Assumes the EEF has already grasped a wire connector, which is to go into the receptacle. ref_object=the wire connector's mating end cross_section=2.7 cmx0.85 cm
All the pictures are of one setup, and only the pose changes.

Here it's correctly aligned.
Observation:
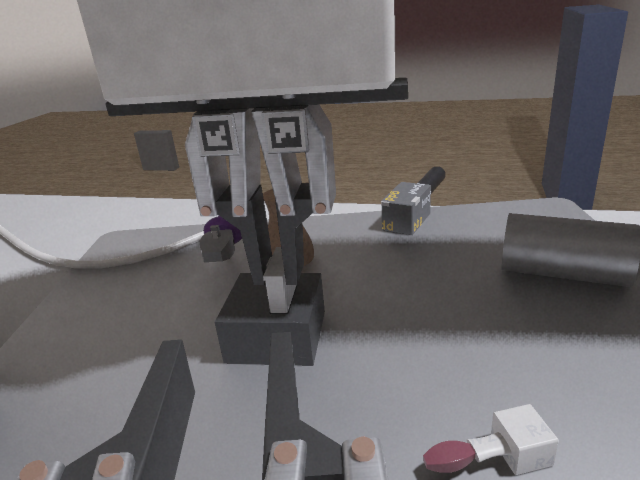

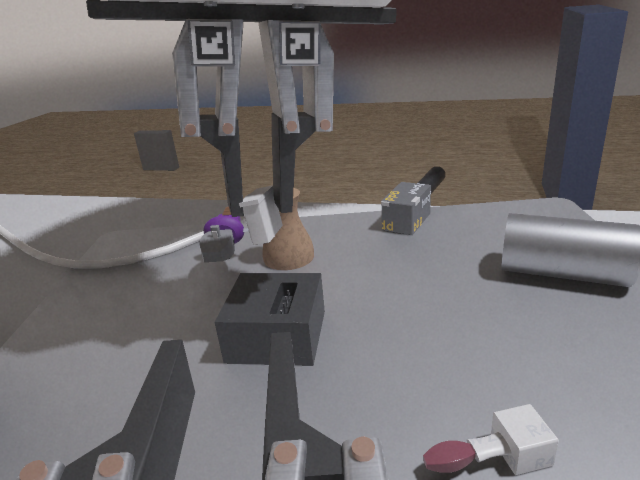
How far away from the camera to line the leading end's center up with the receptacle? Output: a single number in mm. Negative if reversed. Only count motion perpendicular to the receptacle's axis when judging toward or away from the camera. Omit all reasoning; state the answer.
-8.3
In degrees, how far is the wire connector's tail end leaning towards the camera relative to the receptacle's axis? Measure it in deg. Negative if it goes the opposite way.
-11.1
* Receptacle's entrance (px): (284, 297)
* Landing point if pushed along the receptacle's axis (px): (276, 289)
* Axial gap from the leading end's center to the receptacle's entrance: 31.4 mm

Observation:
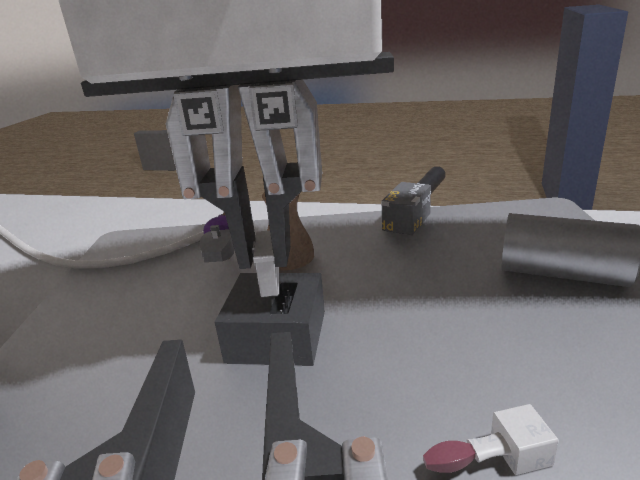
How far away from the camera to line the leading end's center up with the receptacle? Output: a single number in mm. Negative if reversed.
-1.6
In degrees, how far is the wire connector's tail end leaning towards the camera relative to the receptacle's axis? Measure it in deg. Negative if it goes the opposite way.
-0.3
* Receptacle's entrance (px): (284, 297)
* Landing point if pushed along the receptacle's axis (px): (272, 297)
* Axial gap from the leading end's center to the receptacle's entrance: 9.5 mm

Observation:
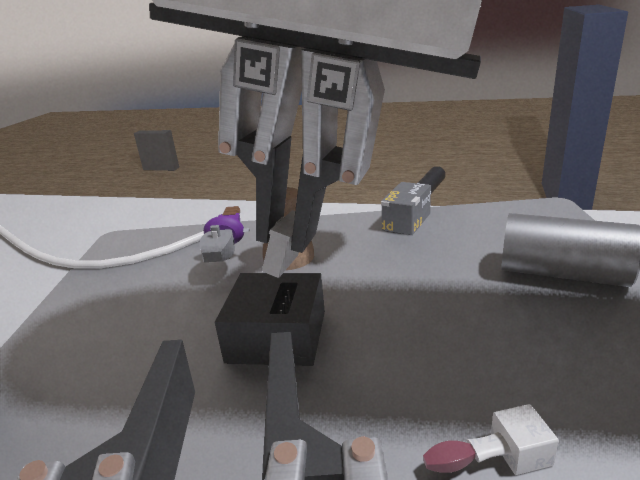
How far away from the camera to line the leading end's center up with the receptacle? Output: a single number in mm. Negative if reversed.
8.6
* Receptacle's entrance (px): (284, 297)
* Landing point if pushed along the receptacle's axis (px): (286, 307)
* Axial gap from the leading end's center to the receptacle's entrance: 24.5 mm

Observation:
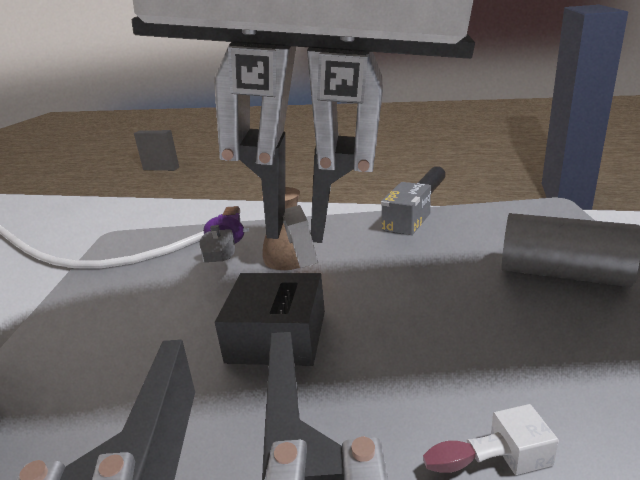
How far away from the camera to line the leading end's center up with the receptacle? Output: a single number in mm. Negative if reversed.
3.6
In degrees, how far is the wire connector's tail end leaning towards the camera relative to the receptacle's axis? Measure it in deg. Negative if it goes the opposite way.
-7.9
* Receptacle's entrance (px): (284, 297)
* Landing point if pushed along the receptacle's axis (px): (310, 298)
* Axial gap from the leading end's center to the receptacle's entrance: 23.9 mm

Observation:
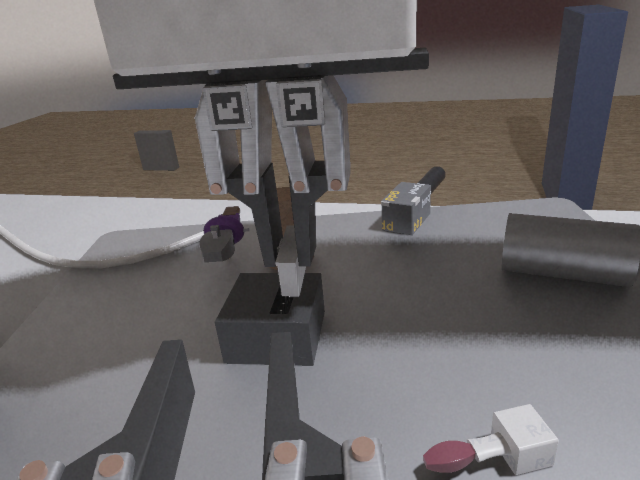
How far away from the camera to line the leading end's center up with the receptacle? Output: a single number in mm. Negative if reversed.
1.0
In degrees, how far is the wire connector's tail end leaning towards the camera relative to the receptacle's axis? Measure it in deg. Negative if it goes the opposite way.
9.5
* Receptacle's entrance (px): (284, 297)
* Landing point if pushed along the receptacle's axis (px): (297, 296)
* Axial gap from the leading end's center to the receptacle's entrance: 11.2 mm

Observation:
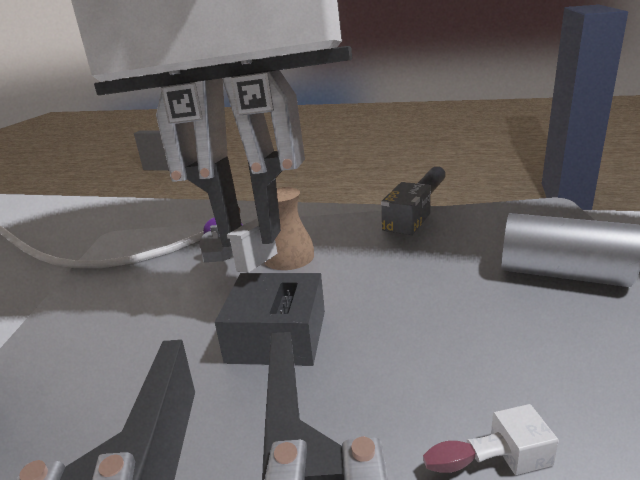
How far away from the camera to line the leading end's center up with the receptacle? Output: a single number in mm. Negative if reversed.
-26.9
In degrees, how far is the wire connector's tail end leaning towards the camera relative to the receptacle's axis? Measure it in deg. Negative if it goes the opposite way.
-7.8
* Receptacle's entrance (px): (284, 297)
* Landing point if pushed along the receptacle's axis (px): (259, 274)
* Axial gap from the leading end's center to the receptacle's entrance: 7.4 mm

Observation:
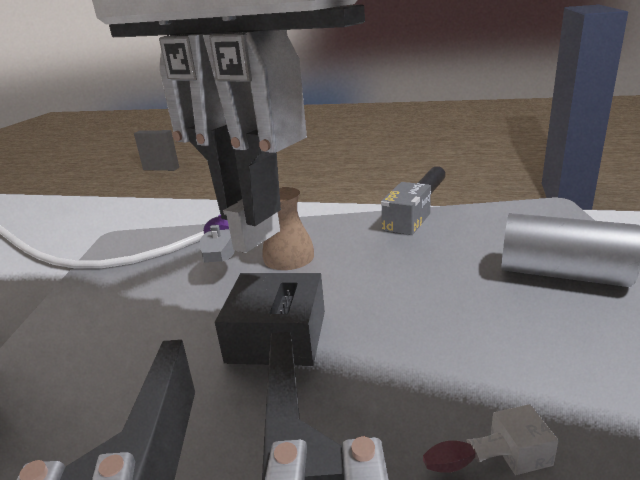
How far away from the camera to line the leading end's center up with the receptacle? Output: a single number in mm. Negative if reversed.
-11.1
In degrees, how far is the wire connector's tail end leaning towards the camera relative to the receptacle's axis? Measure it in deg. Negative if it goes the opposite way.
-1.8
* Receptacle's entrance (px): (284, 297)
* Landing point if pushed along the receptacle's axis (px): (265, 288)
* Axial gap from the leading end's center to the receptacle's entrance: 28.2 mm
